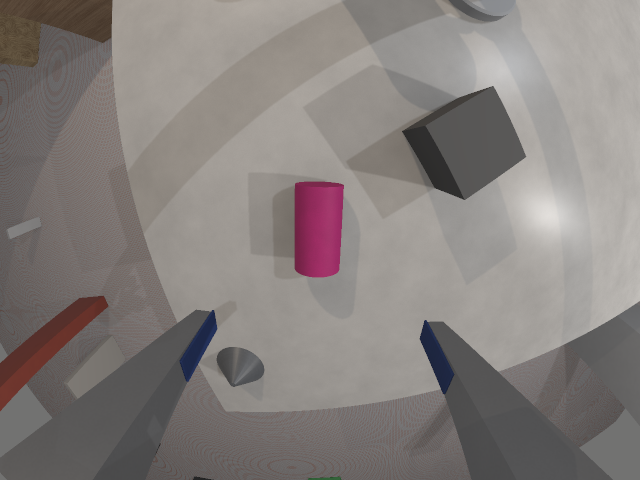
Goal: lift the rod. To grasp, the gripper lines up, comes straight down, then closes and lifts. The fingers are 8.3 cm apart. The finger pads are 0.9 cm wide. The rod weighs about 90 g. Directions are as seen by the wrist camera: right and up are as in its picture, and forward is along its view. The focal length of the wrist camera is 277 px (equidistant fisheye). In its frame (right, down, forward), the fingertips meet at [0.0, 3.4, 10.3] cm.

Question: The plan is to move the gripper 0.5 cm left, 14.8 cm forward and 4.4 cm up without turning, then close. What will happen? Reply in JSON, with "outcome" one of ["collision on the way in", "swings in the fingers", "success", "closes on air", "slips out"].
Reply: {"outcome": "success"}
